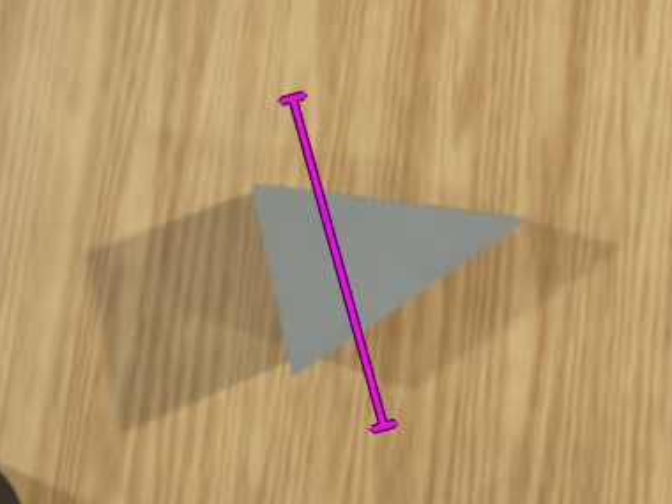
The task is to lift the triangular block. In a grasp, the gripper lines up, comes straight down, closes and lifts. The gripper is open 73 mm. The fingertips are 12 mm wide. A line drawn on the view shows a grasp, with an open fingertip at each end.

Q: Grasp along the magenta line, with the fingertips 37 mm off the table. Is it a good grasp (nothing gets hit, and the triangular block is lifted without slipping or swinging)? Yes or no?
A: No
